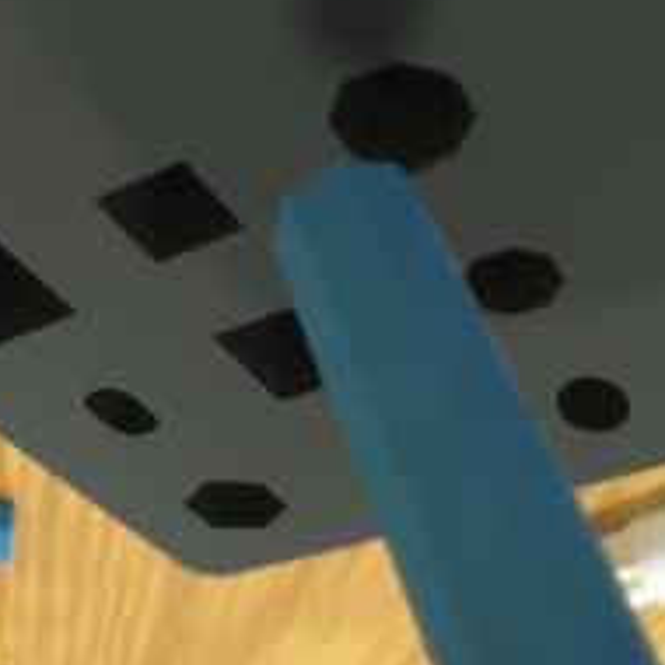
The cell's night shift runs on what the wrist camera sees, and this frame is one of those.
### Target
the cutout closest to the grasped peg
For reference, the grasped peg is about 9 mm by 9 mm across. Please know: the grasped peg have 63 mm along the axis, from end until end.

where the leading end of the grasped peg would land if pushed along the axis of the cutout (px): x=349, y=117
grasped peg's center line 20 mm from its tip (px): x=456, y=461

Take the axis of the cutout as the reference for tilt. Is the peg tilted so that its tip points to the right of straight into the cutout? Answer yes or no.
no
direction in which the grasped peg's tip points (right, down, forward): [-0.27, -0.72, 0.64]
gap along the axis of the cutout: 9.8 mm
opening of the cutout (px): x=401, y=120

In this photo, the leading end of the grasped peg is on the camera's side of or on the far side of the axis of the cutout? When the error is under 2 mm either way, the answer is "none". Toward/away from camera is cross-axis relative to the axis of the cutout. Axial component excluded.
none

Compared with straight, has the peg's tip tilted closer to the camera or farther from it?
Farther from the camera.

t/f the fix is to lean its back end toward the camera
false
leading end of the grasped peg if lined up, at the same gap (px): x=405, y=226

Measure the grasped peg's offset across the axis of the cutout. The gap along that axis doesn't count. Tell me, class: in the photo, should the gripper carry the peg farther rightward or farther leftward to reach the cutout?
It should carry it farther rightward.

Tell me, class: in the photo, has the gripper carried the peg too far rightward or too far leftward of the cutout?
It has carried it too far leftward.
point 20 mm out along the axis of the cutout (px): x=408, y=360
